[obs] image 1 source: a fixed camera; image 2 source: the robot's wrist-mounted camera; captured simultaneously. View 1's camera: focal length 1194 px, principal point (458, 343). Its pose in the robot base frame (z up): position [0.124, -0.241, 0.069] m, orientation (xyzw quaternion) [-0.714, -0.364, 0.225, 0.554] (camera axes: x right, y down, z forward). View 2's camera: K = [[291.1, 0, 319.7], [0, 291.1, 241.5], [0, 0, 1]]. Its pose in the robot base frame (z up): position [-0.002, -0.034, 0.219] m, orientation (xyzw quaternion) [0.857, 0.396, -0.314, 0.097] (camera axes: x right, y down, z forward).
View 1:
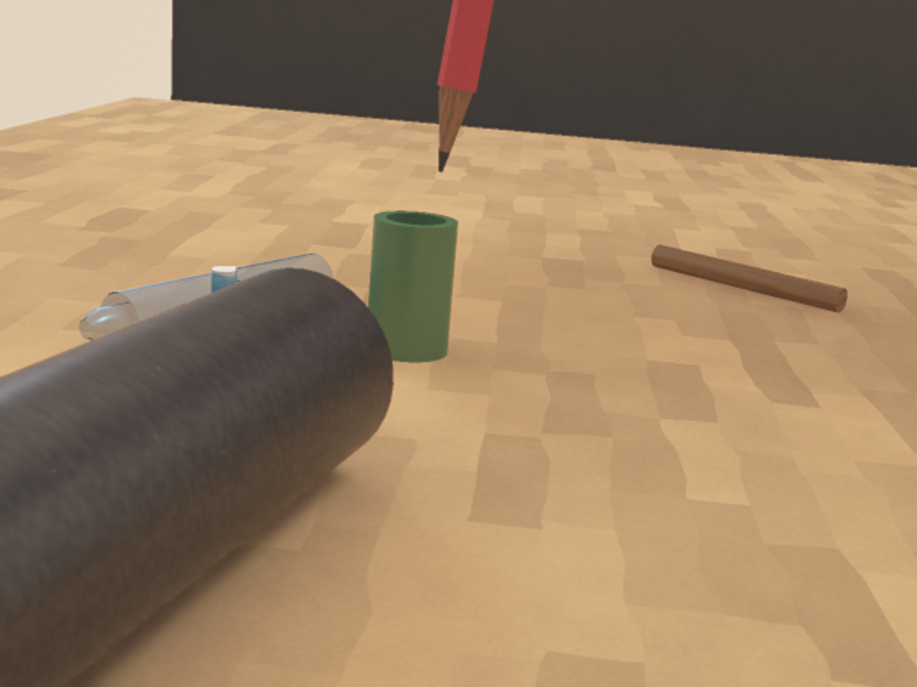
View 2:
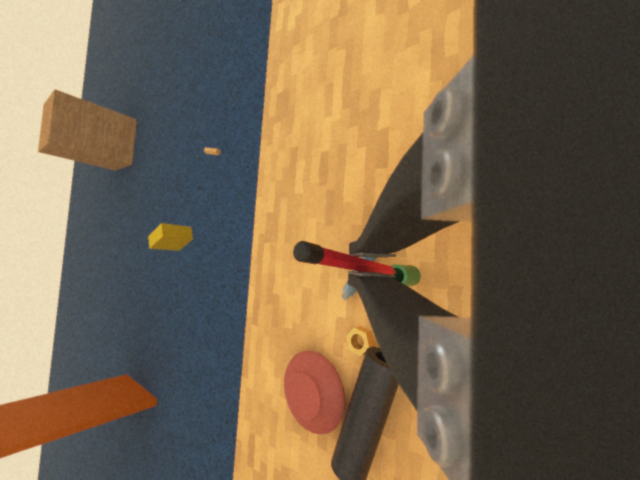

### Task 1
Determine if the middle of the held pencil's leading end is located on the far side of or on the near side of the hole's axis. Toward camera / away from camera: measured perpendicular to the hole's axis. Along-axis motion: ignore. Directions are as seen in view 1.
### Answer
far side
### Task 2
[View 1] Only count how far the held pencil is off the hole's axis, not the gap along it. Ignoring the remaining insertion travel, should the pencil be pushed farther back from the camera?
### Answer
No.
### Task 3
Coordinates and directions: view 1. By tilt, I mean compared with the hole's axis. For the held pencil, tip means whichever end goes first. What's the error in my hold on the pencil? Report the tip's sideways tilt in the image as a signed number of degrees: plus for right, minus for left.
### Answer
-6°
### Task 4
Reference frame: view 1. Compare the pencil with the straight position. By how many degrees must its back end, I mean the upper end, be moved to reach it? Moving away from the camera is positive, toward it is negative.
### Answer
-4°
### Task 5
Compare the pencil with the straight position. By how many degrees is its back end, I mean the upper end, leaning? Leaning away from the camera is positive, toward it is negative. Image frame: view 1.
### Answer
+4°
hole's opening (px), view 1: (416, 219)
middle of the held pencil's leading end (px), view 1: (440, 172)
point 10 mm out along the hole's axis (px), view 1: (419, 166)
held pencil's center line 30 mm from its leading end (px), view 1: (470, 12)
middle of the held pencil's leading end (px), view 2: (396, 272)
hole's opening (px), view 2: (396, 276)
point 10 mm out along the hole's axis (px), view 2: (389, 276)
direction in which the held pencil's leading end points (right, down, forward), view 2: [0.52, 0.16, 0.84]
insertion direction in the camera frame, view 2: [0.62, 0.08, 0.78]
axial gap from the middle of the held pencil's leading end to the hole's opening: 0.009 m
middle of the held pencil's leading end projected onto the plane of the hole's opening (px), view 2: (401, 272)
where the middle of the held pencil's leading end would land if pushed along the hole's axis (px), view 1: (437, 218)
